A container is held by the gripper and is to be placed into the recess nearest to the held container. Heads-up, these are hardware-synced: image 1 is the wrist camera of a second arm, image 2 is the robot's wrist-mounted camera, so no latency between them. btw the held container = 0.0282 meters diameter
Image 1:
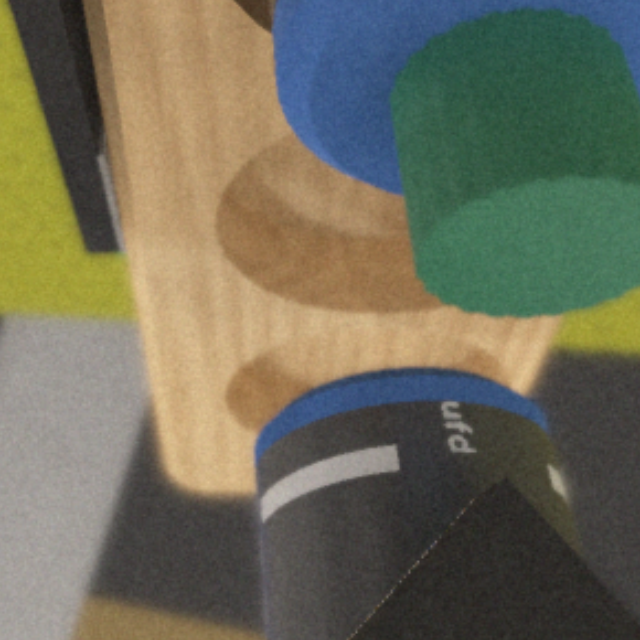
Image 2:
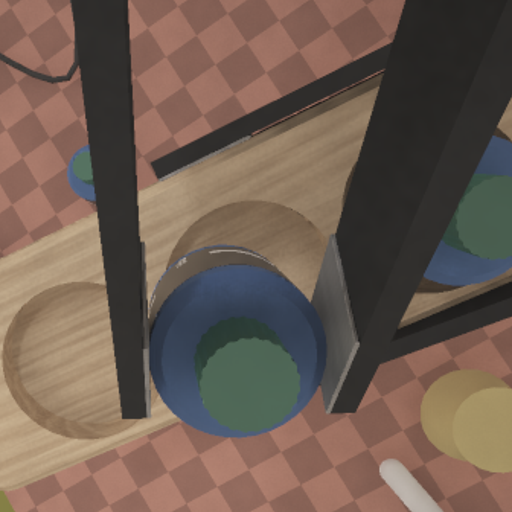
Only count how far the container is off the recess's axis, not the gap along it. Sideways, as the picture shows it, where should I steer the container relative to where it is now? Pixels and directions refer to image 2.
Further right

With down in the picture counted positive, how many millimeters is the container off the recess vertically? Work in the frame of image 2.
1.9 mm

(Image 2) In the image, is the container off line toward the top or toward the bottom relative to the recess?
Toward the bottom

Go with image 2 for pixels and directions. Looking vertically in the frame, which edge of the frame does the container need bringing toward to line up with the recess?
The top edge

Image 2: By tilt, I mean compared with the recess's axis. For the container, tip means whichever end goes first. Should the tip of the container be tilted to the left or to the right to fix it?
The tip should be tilted to the right.

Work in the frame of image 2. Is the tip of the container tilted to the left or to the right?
The tip is tilted to the left.
